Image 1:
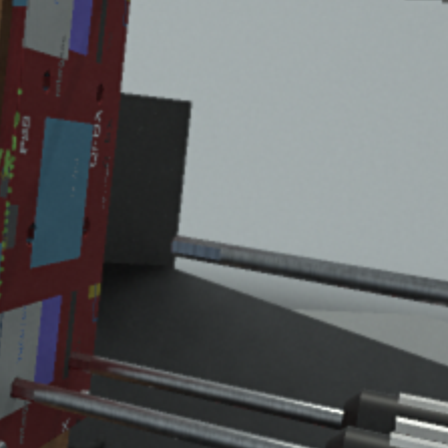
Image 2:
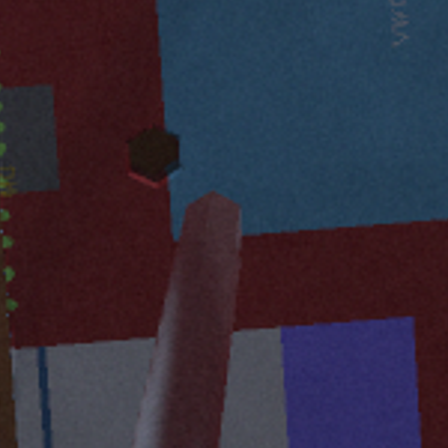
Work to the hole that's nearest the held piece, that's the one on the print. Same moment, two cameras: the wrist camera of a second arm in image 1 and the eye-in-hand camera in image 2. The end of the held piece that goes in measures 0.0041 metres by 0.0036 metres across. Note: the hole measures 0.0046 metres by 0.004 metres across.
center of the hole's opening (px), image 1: (31, 234)
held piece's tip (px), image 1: (174, 245)
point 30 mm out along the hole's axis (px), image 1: (174, 257)
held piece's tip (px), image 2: (214, 219)
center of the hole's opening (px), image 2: (154, 156)
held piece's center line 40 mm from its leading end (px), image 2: (178, 429)
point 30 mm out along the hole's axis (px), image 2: (196, 254)
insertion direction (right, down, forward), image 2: [-0.04, -0.06, 1.00]
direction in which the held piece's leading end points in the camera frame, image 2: [0.12, -0.07, 0.99]
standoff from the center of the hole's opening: 29 mm
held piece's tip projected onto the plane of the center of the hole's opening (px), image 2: (170, 129)
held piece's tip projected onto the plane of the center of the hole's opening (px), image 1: (35, 224)
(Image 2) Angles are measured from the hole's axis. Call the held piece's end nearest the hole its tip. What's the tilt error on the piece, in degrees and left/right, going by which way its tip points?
9.3° right
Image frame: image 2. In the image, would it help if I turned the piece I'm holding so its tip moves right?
No
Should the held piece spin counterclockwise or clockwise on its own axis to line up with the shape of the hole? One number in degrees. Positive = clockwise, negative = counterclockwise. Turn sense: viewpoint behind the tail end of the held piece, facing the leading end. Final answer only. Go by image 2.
-1.5
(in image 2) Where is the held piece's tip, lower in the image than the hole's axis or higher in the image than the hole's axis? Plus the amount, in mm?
higher, 2 mm
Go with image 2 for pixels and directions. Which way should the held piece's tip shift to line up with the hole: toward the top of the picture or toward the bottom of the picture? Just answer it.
down
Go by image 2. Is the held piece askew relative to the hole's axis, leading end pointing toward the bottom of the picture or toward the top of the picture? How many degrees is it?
up, 0.9°
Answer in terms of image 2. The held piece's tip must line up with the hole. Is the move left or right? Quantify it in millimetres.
left, 1 mm
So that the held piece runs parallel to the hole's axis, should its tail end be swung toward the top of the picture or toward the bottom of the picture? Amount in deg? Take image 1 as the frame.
up, 1.3°
